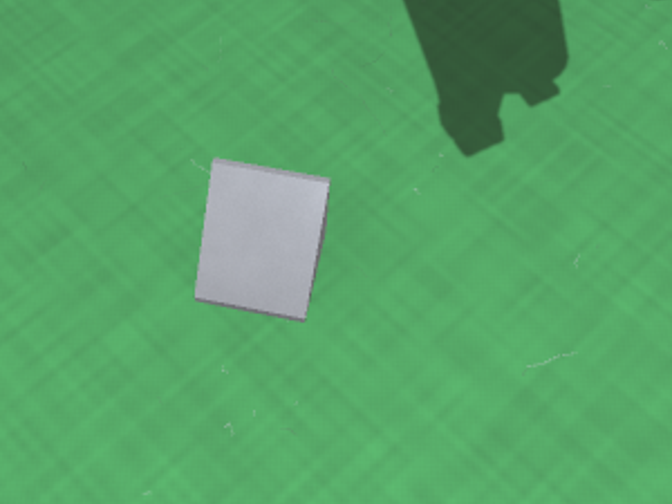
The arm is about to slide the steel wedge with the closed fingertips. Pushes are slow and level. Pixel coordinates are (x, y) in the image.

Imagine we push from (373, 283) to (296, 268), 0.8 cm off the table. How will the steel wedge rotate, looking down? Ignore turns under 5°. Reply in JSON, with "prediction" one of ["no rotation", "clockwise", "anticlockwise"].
{"prediction": "clockwise"}
